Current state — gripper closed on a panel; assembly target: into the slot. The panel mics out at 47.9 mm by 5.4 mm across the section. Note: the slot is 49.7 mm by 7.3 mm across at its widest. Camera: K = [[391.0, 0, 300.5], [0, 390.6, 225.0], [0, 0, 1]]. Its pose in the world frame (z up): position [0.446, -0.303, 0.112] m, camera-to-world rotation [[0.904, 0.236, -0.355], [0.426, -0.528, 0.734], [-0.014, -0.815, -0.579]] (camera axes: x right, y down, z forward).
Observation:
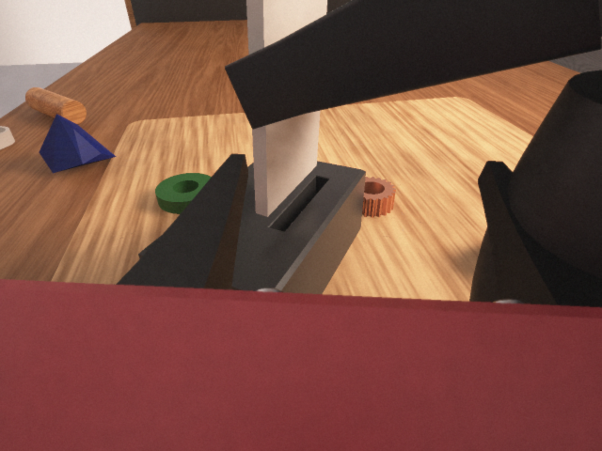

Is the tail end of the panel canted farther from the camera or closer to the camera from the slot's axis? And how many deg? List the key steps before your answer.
If it were straight, the panel would be seen about 60° from end-on
It's seen about 59° from end-on
Its tail end leans 60 - 59 = 1° closer to the camera, so its tip points farther from the camera
Answer: Closer, 1 degree
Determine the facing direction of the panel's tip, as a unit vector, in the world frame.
[-0.05, 0.00, -1.00]
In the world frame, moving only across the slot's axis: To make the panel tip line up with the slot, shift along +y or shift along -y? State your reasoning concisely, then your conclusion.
Move right ≈ 5.6 mm, along [0.89, 0.45, 0.00]
Move farther from the camera ≈ 6.0 mm, along [-0.45, 0.89, 0.00]
y: 5.6 × 0.45 + 6.0 × 0.89 = 7.9 mm
Answer: +y
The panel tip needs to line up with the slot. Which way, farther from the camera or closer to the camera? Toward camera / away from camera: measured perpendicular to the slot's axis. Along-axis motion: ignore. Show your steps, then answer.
Tip at (289, 187), slot at (301, 200)
Gap along the axis ≈ 10.5 mm
Pushed straight in, it lands at (289, 207)
Its miss has a component of 7.0 px closer to the camera
Scale that way ≈ 1.16 px/mm
Offset = 7.0 / 1.16 = 6.0 mm
Answer: Farther
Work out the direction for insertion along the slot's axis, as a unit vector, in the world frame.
[0.00, 0.00, -1.00]
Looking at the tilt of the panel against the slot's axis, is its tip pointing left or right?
Left
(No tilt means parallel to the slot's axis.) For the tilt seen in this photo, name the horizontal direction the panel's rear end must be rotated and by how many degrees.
Left, 3°
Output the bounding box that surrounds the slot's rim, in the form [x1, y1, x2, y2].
[268, 175, 329, 231]
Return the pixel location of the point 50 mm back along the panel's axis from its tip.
(291, 68)
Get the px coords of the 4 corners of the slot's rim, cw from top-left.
(316, 175), (329, 178), (284, 231), (268, 226)
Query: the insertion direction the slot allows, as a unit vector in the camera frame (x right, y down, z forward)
[0.01, 0.82, 0.58]
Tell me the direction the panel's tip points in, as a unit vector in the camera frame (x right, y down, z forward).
[-0.03, 0.80, 0.60]
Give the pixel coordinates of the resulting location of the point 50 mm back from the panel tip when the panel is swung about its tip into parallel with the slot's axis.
(284, 67)
